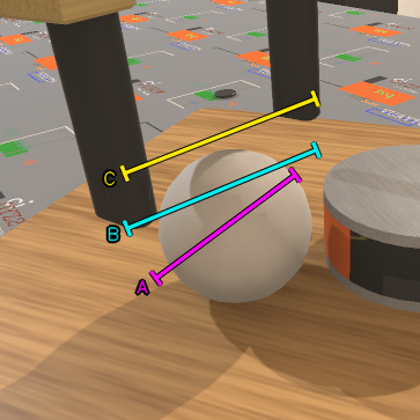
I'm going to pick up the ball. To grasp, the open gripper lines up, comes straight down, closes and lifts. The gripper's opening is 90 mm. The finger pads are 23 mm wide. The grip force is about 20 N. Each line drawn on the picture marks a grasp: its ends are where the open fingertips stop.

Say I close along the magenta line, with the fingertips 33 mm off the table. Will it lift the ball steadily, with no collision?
Yes
